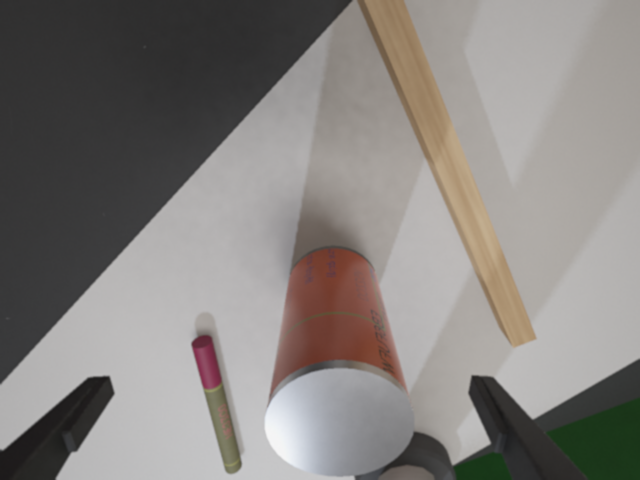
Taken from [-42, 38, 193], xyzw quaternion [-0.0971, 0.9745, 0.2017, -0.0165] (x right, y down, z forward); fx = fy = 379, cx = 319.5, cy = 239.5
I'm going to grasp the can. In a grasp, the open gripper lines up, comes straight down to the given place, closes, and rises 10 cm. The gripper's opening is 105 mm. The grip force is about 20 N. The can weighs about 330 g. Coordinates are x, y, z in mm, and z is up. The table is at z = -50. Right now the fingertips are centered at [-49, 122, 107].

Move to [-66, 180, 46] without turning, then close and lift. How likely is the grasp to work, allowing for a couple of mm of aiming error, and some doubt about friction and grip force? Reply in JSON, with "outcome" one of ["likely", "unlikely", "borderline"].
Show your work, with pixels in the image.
Open fingertips: [211, 386] and [418, 386]
Their height above the table: 96 mm
Way in: clear.
The fingers overlap it by 26 mm from their tips.
Width at the pads: 66 mm
Once gripped, the pads press on it head-on.
Weight: about 330 g
Center of mass: [335, 339], 2 mm horizontally from the middle of where it's gripped
The pads can hold that.
Answer: {"outcome": "likely"}
